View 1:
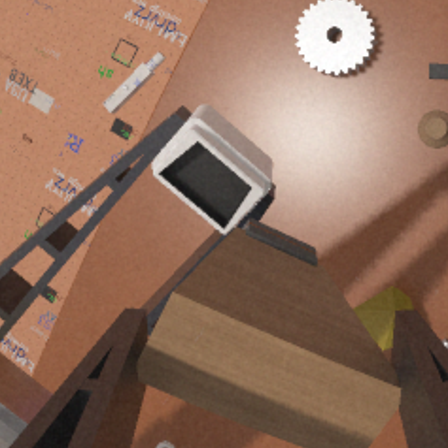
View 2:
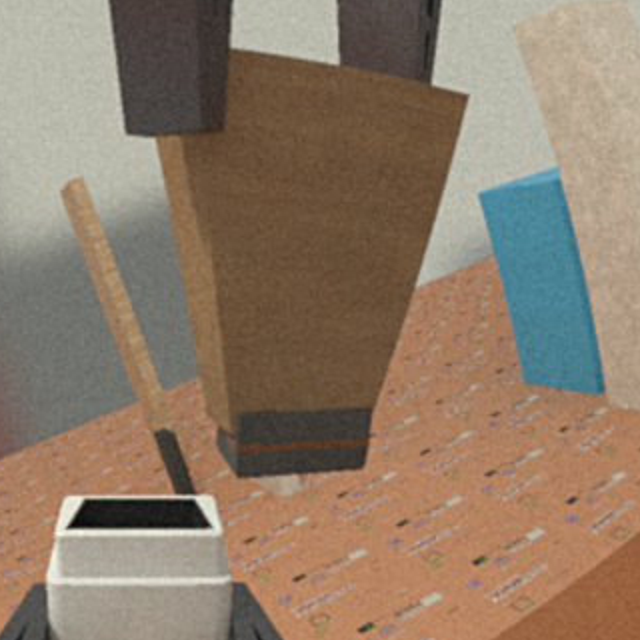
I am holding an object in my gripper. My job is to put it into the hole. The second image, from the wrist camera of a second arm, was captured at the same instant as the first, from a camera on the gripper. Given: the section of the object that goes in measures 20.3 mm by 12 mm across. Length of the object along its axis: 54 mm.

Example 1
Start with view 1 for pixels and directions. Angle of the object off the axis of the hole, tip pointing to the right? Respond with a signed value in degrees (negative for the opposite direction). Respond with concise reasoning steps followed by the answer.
Tip at x=271, y=252
50 mm back along its center line: x=270, y=374
If it were straight, that would be at x=264, y=364
The difference has a component of 7.6 px to the right
At about 6.12 px/mm, that's 7.6 / 6.12 = 1.2 mm
Its rear end leans asin(1.2 / 50) = 1° that way, so its tip points to the left
=> -1

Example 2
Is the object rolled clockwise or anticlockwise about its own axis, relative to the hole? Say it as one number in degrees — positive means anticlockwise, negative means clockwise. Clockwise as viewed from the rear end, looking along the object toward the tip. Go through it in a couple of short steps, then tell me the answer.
Across its tip, its midline runs from x=234, y=235 to x=307, y=269
Matched to the hole, that would run from x=240, y=227 to x=301, y=277
So it's rolled about 15° anticlockwise
=> 15

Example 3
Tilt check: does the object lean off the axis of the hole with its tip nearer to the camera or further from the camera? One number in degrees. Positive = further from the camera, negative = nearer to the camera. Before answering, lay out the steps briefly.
If it were straight, the object would be seen about 22° from end-on
It's seen about 24° from end-on
Its rear end leans 24 - 22 = 2° further from the camera, so its tip points nearer to the camera
=> -2

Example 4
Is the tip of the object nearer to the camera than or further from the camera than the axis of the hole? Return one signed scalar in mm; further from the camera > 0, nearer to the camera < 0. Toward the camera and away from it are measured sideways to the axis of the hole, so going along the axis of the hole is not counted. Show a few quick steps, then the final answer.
View 1: tip at x=271, y=252, hole at x=208, y=183
View 2: tip at x=284, y=461, hole at x=139, y=512
Let g be the gap along the axis, d the offset away from view 1's camera, and s the offset to the right in view 1
s ≈ 17.6 mm
In view 1 it looks 9.5 mm out along the axis: 0.29 g + 0.94 d - 0.18 s = 9.5
In view 2 it looks 7.2 mm out along the axis: 0.93 g - 0.32 d + 0.19 s = 7.2
Solving: g = 7.9 mm, d = 11.0 mm
=> 11.0
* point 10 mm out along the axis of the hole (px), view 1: x=203, y=195
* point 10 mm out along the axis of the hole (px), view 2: x=139, y=447
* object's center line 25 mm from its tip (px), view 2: x=298, y=285
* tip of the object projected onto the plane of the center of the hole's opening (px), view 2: x=280, y=513
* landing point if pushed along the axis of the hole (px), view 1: x=271, y=240

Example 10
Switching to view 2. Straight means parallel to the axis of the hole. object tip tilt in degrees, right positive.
-2

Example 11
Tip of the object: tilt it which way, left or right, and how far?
2° to the right

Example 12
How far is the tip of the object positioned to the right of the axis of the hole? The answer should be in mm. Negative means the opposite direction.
20.7

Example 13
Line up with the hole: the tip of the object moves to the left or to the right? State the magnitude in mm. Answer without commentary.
left, 20.7 mm
